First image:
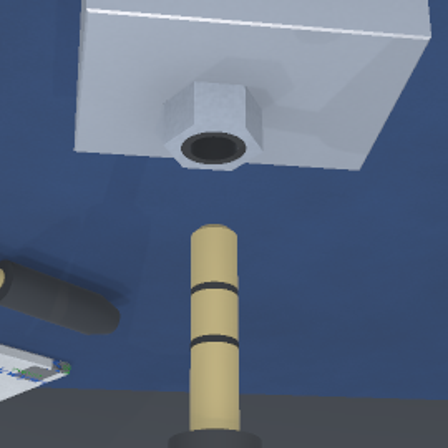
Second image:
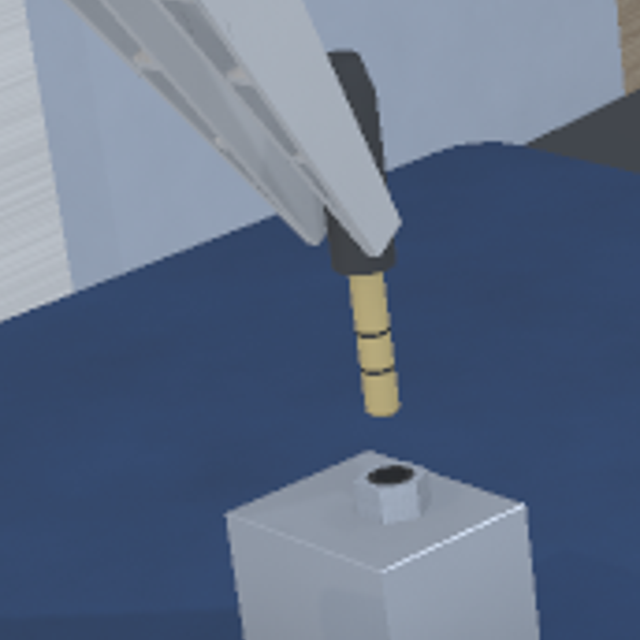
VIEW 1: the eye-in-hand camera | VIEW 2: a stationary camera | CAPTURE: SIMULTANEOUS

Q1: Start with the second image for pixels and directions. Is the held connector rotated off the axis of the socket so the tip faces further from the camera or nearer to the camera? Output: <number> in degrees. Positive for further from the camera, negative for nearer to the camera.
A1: 0.3
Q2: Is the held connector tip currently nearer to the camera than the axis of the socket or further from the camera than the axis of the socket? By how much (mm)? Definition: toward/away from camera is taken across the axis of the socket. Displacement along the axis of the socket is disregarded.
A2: 0.0 mm
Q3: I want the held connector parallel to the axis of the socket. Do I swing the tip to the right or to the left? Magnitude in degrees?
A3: 0.0°
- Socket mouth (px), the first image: [213, 148]
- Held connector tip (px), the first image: [214, 231]
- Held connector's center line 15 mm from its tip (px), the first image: [214, 332]
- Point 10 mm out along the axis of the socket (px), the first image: [214, 211]
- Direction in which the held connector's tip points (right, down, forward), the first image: [0.00, -0.91, 0.42]
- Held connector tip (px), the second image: [383, 412]
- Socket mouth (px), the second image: [391, 475]
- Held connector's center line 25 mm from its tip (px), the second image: [367, 289]
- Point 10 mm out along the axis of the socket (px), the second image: [385, 427]
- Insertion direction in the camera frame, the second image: [0.05, 0.88, 0.46]
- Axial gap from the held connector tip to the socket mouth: 13.1 mm
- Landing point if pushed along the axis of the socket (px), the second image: [391, 475]
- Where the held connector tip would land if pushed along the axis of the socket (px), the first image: [213, 148]
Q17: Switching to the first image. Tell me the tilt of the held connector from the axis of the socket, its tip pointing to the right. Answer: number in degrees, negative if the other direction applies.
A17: 0.2
